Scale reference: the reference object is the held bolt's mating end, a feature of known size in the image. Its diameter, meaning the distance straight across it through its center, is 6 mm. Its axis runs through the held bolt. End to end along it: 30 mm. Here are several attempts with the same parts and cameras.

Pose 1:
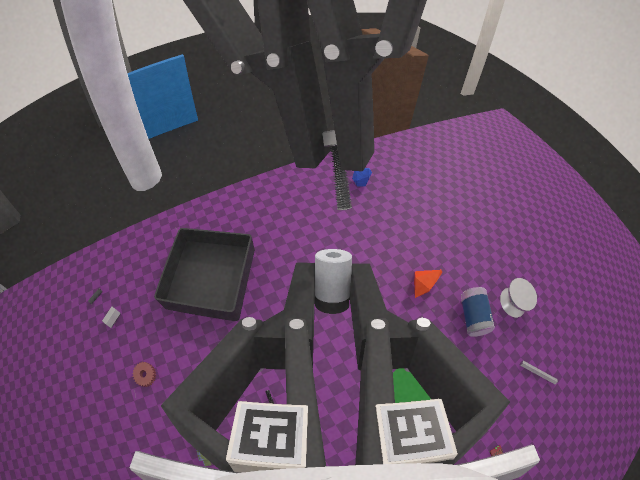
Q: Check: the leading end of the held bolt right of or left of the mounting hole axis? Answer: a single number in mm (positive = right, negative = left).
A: 3.8

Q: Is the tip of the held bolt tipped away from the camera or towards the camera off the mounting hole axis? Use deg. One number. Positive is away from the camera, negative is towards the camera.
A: -4

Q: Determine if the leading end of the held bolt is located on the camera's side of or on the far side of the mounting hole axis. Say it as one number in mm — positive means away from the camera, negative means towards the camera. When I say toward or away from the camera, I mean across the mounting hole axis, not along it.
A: -3.4

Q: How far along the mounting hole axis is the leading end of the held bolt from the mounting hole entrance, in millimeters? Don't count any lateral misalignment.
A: 20.2 mm

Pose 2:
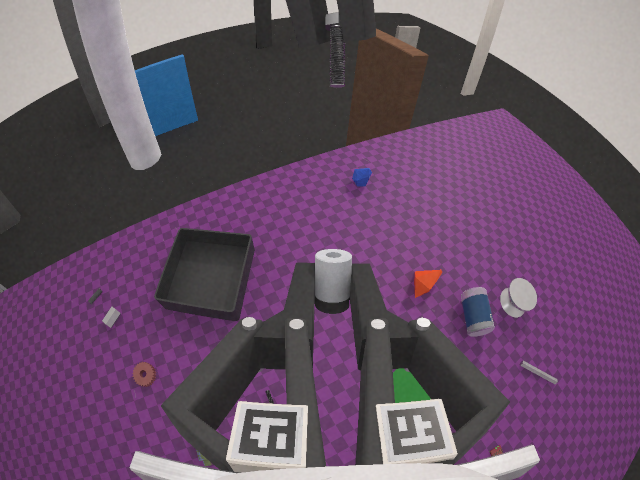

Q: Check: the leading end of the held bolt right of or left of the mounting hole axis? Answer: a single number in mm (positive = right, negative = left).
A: 0.0

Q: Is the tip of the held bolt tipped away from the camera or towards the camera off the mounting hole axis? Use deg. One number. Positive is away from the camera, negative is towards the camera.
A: 0

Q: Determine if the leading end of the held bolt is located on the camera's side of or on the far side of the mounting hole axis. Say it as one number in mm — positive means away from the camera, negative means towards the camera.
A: 0.0

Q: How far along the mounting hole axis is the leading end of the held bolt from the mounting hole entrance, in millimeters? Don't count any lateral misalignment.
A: 67.5 mm

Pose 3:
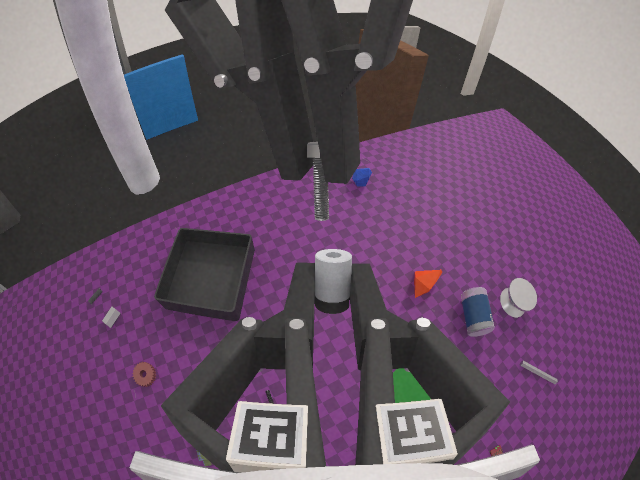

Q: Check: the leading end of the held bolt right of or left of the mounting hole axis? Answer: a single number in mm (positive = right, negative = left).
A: -5.1

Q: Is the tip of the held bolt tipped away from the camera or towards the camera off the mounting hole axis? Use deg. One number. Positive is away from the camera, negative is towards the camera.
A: 5

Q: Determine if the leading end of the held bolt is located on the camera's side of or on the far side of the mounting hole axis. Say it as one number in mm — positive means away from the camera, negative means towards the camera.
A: -1.1

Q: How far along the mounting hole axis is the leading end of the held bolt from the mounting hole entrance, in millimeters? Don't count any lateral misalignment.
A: 15.5 mm

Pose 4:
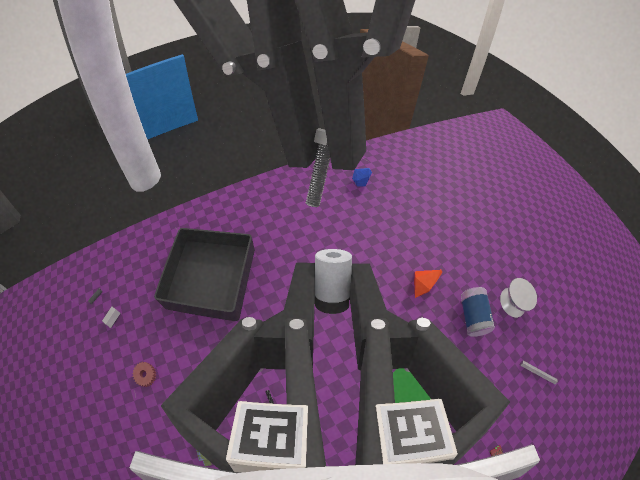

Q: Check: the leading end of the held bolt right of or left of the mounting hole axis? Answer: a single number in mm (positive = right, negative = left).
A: -8.9

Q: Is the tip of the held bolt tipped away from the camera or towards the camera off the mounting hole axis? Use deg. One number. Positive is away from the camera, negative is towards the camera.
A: 5

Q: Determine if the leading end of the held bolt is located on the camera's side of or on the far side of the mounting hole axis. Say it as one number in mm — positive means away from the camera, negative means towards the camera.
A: 1.0

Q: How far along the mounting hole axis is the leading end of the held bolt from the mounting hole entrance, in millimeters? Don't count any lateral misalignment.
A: 20.7 mm

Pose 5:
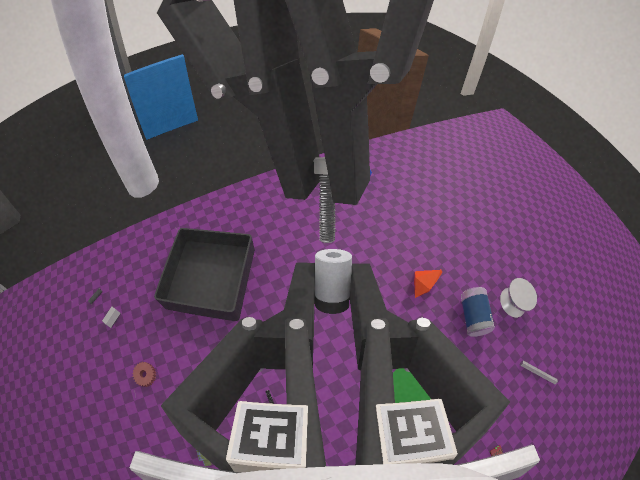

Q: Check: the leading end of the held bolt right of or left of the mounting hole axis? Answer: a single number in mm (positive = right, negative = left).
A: -2.7

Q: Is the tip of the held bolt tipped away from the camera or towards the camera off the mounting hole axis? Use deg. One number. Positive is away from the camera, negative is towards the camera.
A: 1

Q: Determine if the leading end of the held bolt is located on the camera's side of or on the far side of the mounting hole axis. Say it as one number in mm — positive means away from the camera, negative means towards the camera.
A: -11.7

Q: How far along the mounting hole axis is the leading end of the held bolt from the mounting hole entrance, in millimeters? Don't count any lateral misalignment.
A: 10.0 mm

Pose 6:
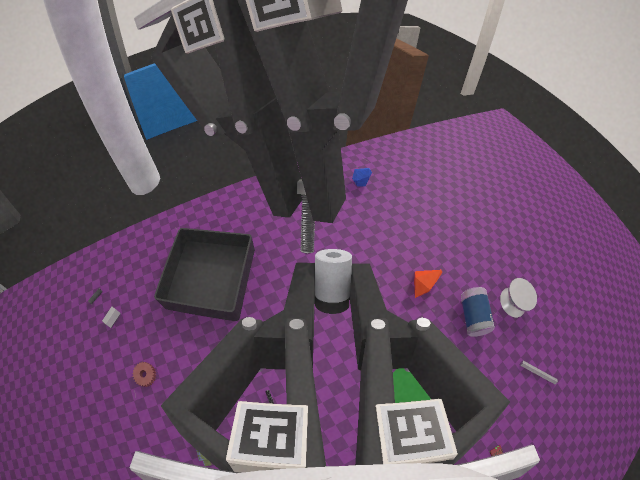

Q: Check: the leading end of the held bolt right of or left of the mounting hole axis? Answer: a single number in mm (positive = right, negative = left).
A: -11.1

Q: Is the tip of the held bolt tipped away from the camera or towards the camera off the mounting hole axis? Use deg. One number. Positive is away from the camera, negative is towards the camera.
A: -1

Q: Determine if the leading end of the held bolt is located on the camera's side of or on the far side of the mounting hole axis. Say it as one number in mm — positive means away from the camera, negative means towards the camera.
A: 3.2

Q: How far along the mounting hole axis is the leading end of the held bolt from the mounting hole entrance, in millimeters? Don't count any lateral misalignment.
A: 0.2 mm

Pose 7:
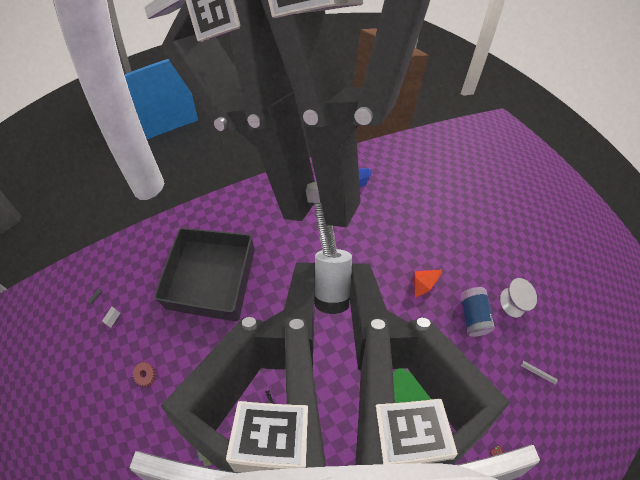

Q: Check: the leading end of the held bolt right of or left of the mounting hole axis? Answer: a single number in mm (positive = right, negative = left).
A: -1.6

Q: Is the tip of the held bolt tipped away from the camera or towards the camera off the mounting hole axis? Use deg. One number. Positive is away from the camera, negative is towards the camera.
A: 13

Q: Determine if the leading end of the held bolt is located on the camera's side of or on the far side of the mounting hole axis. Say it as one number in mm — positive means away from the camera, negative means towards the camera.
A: 0.3

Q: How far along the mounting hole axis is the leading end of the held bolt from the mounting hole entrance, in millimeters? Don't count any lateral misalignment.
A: 0.9 mm

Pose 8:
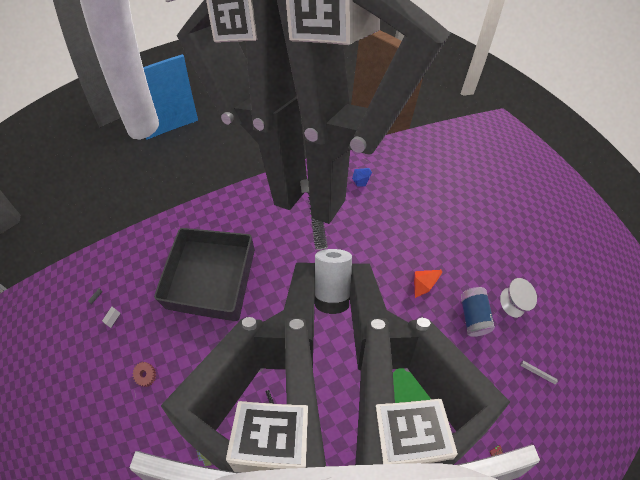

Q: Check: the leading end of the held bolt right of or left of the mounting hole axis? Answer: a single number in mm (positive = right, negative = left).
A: -5.3

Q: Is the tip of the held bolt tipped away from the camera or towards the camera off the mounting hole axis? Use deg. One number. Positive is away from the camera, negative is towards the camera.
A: -10

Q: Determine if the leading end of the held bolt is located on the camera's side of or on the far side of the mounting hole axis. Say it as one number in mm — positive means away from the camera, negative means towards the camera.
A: 5.7

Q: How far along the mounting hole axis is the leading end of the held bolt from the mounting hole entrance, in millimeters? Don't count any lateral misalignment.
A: 0.8 mm
